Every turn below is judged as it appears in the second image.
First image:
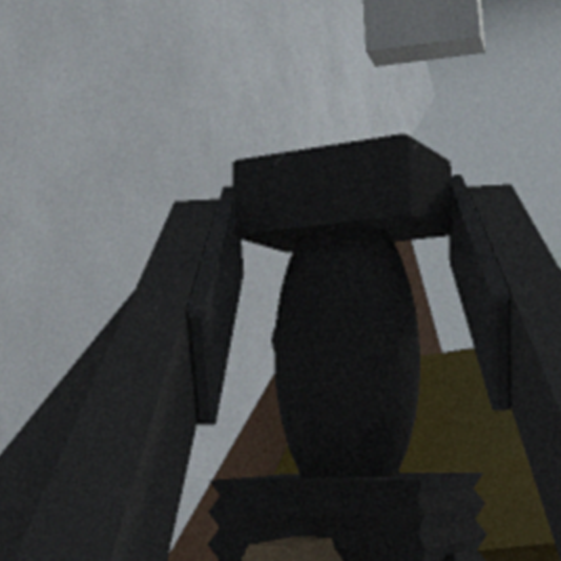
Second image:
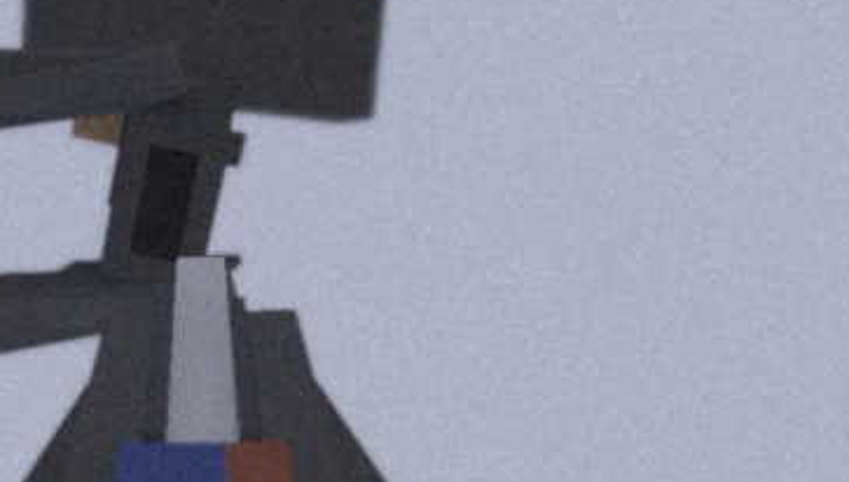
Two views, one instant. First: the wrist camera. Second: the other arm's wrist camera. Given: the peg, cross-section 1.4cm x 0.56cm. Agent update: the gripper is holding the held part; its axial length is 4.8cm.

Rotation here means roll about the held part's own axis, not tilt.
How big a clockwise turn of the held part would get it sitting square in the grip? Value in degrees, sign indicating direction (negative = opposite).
-25.9
